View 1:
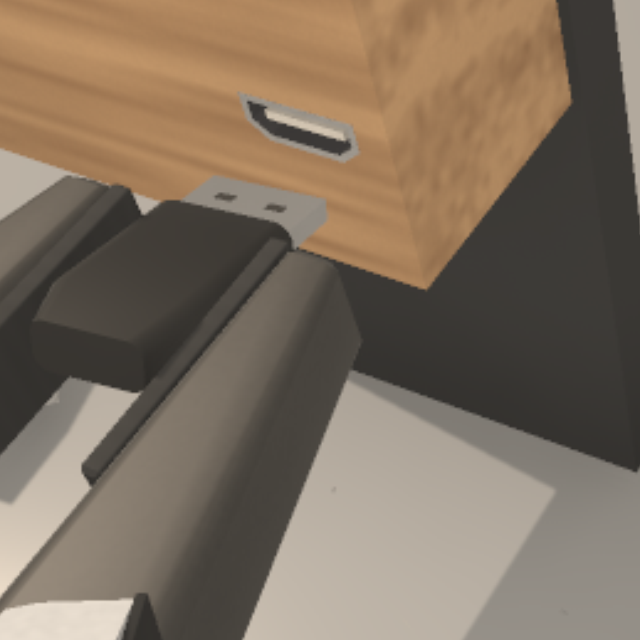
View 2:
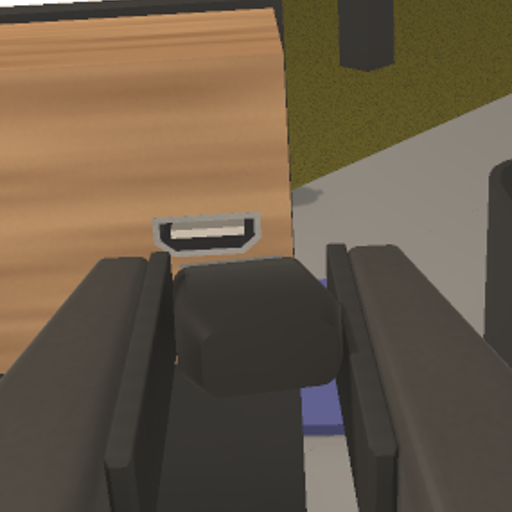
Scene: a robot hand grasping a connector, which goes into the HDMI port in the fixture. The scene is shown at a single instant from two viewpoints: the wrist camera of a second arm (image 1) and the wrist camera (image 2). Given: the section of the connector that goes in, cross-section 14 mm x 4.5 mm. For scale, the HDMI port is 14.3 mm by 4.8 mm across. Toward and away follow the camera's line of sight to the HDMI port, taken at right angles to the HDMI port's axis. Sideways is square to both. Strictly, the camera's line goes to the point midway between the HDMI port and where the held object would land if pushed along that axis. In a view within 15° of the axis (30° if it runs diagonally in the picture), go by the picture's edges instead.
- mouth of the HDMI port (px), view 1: (300, 129)
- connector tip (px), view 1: (271, 203)
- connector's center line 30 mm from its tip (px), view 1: (108, 339)
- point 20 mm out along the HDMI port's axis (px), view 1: (193, 244)
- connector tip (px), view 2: (232, 275)
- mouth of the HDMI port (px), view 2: (207, 235)
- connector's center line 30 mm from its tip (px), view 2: (265, 347)
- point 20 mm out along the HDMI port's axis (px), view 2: (199, 312)
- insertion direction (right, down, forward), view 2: [-0.01, -0.27, 0.96]
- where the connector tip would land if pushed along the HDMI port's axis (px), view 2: (233, 236)
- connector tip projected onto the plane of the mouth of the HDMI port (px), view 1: (329, 140)
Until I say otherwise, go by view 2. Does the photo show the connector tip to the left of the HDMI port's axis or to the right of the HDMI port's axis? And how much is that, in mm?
right, 4.0 mm
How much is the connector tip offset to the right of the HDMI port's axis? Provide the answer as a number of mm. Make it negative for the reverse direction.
4.0
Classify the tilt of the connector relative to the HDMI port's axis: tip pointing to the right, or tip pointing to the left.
left
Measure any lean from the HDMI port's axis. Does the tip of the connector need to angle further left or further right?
Further right
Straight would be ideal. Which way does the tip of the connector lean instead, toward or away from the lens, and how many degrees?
Away from the lens, 19°
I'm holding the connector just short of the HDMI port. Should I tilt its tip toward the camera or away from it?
Toward the camera.
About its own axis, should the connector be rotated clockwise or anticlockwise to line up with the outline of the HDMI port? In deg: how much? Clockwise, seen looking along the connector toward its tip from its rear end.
anticlockwise, 1 degree
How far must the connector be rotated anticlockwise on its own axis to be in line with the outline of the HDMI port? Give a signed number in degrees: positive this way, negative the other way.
1
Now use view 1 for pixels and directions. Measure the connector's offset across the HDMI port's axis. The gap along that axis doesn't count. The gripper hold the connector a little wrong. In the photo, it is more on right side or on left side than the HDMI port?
Right side
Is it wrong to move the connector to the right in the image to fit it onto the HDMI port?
Yes
